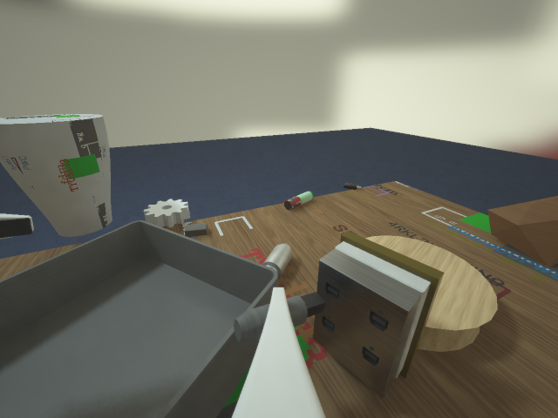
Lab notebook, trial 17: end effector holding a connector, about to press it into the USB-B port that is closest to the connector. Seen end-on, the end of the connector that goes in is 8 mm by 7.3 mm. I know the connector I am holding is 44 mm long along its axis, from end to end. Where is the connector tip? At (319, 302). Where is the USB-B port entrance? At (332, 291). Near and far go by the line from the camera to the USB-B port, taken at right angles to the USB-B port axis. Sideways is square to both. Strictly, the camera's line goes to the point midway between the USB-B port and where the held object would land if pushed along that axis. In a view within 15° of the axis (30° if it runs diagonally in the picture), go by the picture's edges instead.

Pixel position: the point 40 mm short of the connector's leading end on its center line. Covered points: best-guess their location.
(246, 327)
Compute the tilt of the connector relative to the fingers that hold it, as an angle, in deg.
61°
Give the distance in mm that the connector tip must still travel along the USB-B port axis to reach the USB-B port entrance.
10.5 mm
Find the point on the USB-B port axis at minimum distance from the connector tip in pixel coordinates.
(319, 302)
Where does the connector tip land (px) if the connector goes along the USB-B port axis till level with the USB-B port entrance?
(332, 292)
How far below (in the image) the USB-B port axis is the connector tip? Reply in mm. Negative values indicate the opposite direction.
0.2
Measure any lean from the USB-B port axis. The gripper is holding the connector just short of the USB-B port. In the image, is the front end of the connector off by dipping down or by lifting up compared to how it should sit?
down
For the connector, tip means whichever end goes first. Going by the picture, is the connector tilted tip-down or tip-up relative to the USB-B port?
tip-down
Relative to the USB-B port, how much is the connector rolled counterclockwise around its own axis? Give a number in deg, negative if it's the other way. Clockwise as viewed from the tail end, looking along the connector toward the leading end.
0
